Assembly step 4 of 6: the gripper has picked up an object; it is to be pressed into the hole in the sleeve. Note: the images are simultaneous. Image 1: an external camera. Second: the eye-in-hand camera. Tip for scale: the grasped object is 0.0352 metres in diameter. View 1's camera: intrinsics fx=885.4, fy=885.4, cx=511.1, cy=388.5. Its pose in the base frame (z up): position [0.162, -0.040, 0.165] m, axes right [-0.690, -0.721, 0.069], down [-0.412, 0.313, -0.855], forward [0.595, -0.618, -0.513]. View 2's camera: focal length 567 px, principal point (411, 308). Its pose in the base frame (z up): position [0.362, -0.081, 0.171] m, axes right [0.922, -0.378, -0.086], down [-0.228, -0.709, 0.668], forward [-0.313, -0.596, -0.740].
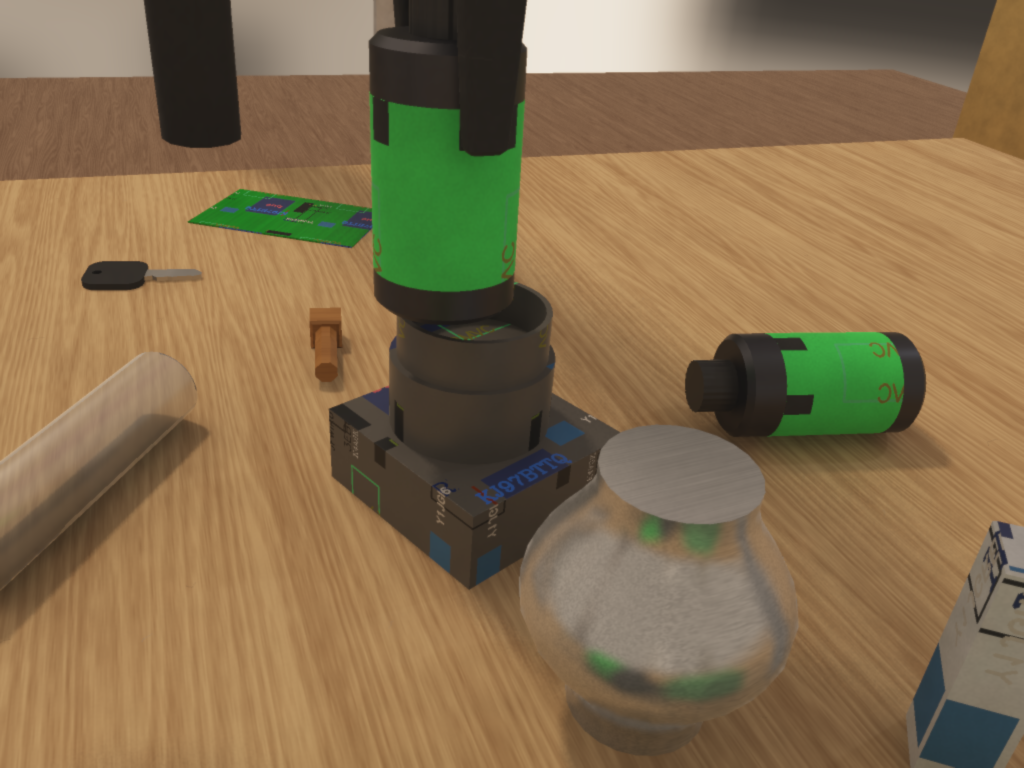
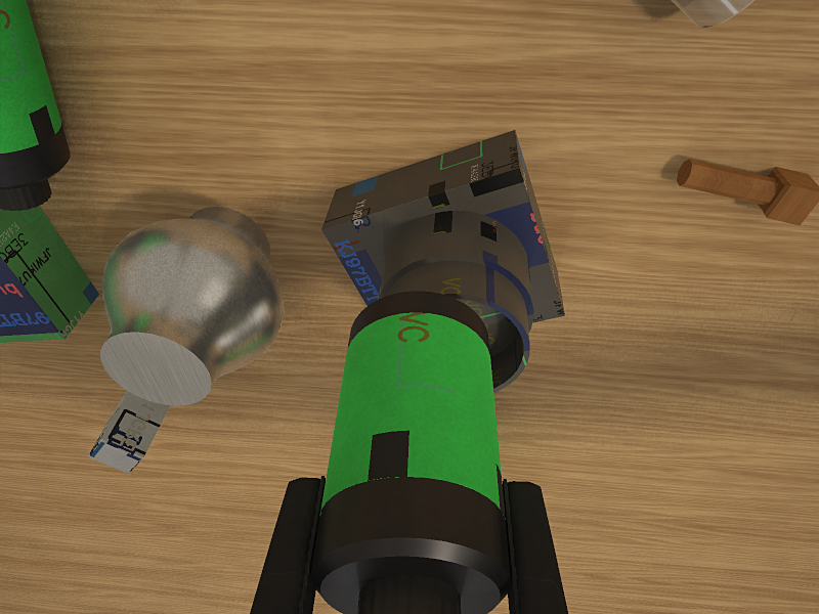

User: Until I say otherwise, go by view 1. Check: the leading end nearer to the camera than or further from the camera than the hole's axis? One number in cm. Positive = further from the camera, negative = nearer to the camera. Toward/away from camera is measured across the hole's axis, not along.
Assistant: -1.24
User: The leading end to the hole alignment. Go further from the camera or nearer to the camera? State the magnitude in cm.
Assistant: Further, 1.24 cm
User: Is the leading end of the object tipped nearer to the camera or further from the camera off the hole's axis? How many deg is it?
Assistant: Nearer, 3°
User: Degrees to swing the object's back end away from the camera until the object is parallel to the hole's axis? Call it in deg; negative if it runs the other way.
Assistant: -3
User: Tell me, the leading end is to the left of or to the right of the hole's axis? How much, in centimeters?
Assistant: Left, 0.83 cm
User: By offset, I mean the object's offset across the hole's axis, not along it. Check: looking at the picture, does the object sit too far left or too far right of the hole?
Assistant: Too far left
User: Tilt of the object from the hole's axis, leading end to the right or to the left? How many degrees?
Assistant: Right, 1°
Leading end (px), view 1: (443, 299)
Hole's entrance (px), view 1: (475, 306)
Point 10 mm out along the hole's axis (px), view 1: (476, 272)
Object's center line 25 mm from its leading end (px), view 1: (445, 203)
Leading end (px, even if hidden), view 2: (419, 338)
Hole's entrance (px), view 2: (452, 351)
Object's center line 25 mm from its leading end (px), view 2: (416, 417)
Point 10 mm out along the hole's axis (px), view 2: (451, 378)
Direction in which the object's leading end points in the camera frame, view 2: [0.04, -0.67, 0.74]
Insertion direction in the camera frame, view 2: [0.09, -0.67, 0.74]
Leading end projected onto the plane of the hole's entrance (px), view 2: (421, 318)
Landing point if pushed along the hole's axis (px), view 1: (443, 326)
